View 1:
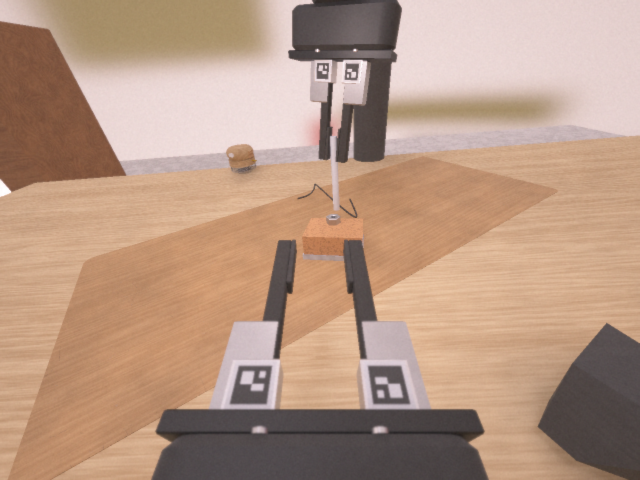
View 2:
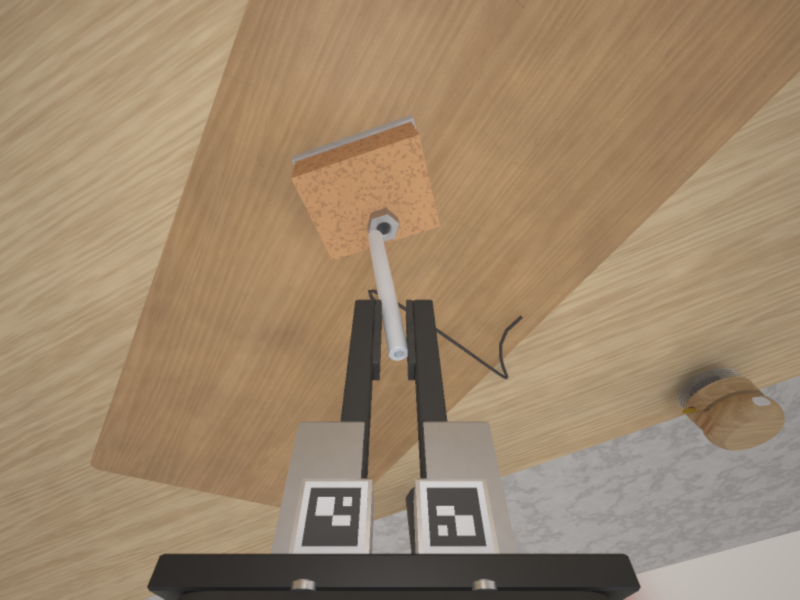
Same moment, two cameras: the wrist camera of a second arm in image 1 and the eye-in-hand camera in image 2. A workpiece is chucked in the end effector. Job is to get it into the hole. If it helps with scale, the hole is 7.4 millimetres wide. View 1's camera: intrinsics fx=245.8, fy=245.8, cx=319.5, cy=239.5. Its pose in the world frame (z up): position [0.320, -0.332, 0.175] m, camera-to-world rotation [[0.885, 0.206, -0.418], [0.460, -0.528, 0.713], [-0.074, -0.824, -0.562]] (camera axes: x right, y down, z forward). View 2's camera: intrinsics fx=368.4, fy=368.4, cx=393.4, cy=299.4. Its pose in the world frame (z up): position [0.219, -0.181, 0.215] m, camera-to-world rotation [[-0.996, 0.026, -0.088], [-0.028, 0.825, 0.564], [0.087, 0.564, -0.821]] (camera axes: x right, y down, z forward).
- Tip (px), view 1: (336, 209)
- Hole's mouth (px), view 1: (333, 216)
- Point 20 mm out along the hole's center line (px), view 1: (332, 200)
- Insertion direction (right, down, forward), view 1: [0.06, 0.88, 0.47]
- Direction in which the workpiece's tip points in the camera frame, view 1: [0.07, 0.89, 0.45]
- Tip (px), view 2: (374, 236)
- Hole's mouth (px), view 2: (383, 229)
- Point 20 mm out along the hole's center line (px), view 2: (387, 249)
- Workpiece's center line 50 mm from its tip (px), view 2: (388, 301)
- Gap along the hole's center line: 10 mm
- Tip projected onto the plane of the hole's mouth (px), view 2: (373, 226)
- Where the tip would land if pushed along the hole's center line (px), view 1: (336, 217)
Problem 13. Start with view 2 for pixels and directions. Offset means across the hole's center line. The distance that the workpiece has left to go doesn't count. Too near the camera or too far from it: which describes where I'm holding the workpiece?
Too near the camera.
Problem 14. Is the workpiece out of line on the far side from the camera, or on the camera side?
On the camera side, 3 mm.
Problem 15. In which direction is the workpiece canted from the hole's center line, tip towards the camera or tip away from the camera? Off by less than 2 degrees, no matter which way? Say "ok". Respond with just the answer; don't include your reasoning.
ok
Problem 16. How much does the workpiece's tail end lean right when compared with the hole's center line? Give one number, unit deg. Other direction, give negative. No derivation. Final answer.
+1
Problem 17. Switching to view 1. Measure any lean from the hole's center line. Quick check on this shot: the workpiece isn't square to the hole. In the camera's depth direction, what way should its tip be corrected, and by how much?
Away from the camera, 2°
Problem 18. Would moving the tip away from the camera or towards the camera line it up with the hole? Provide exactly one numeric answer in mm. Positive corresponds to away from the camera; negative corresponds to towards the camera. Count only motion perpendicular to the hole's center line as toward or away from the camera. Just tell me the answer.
+4
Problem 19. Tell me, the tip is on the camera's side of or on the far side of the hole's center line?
Camera's side
